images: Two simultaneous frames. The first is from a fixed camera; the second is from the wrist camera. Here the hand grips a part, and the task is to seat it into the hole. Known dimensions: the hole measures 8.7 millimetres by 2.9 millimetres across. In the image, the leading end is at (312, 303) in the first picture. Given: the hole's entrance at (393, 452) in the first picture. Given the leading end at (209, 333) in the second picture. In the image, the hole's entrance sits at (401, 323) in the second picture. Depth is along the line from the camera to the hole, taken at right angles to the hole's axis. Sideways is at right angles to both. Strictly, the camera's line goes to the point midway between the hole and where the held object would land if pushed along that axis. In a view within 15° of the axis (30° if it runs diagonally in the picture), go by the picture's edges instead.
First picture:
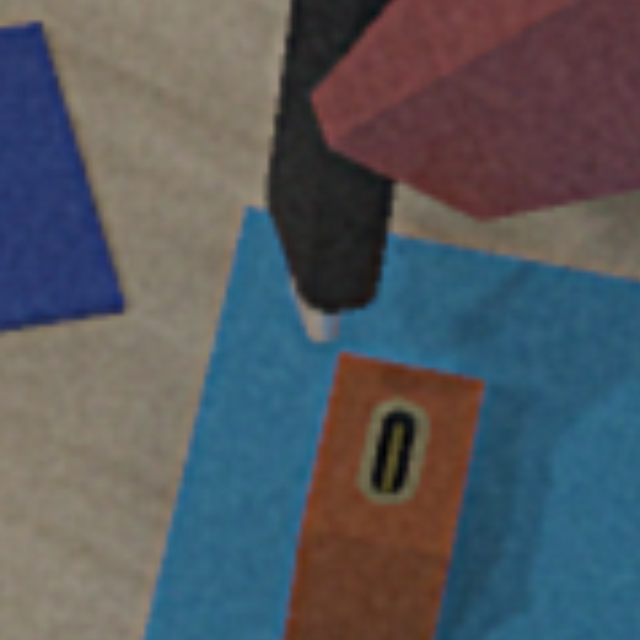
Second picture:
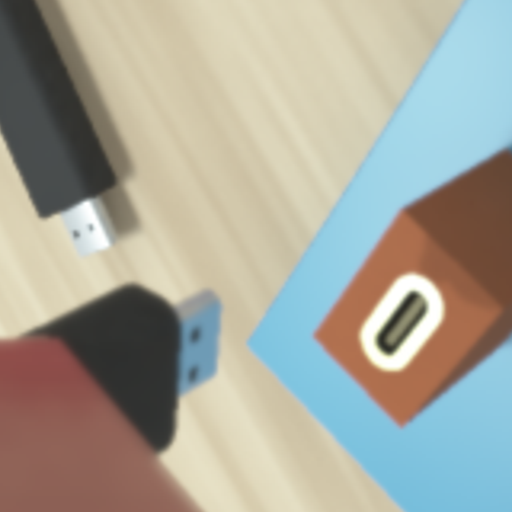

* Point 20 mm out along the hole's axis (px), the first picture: (420, 302)
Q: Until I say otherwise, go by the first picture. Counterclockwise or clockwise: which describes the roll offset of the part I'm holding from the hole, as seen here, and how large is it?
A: Counterclockwise, 26°.
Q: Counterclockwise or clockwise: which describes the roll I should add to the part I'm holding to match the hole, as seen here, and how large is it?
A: Clockwise, 26°.
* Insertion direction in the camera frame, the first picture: [0.02, 0.57, 0.82]
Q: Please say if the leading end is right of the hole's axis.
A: No
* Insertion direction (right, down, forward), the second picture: [0.69, -0.36, 0.63]
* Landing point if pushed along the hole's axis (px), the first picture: (292, 433)
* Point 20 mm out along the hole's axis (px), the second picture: (259, 422)
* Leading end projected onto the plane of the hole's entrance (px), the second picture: (336, 258)
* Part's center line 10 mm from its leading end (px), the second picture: (122, 382)
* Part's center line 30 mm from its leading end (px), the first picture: (350, 49)
